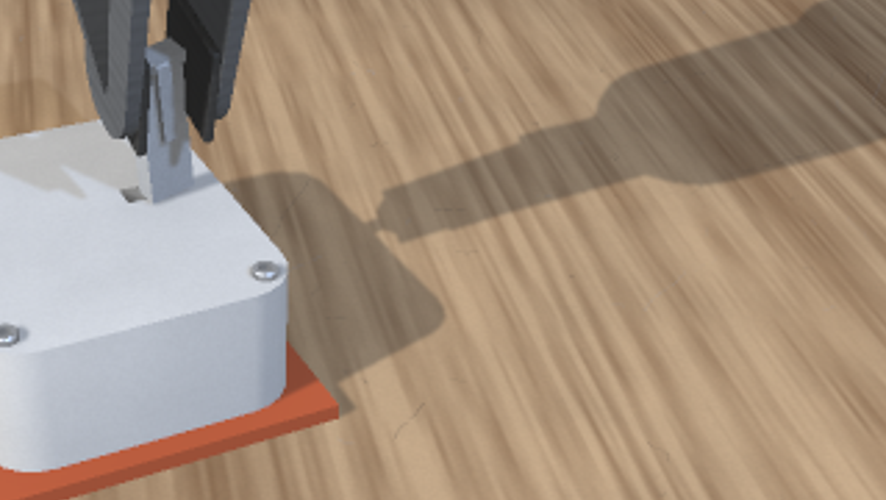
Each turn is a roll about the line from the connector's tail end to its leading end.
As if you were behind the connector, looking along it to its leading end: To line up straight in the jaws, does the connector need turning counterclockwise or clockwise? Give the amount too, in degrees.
11.3° clockwise
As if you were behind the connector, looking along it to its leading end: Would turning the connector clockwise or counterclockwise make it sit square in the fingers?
Clockwise
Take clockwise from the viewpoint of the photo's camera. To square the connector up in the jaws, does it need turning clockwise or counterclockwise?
Clockwise
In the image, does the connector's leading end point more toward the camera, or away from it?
Away
